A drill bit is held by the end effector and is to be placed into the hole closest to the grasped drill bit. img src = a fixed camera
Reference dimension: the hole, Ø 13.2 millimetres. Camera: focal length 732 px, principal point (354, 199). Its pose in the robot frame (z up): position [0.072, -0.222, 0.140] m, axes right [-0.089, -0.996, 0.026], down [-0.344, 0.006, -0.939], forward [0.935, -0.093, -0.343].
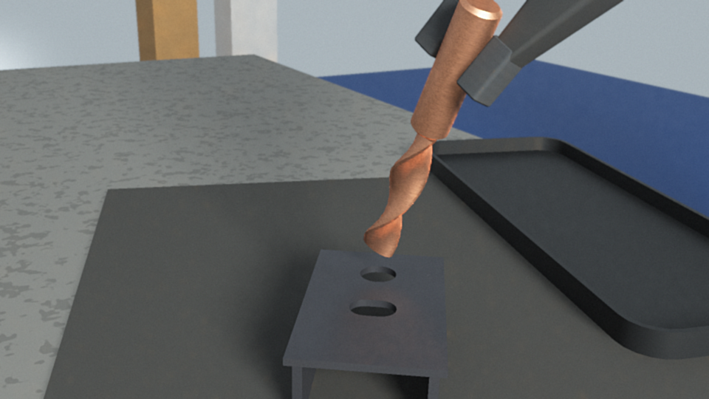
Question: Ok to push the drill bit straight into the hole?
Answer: Not yet. Tilt the drill bit's top 15° left and 21° away from the camera, pivoting on its lower end. Move the drill bit 1 mm right and 1 mm toward the camera. Then slide it straight in.
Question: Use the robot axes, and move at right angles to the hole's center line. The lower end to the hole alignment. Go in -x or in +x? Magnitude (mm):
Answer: -x, 1 mm
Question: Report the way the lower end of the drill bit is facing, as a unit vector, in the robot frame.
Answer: [0.38, 0.21, -0.90]
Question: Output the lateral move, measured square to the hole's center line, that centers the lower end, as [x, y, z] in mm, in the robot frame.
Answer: [-0.9, -0.4, 0.0]
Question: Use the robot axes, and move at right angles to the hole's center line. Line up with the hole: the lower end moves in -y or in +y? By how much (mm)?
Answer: 0 mm
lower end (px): (377, 246)
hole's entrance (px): (378, 273)
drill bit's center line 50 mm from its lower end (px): (423, 139)
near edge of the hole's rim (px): (377, 281)
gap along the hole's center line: 10 mm
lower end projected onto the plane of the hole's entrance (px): (376, 272)
